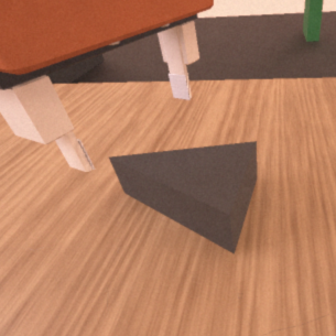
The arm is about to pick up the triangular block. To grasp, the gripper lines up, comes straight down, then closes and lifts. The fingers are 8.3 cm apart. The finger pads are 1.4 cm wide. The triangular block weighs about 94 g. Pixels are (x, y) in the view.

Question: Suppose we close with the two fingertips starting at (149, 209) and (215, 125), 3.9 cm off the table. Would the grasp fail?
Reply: Yes
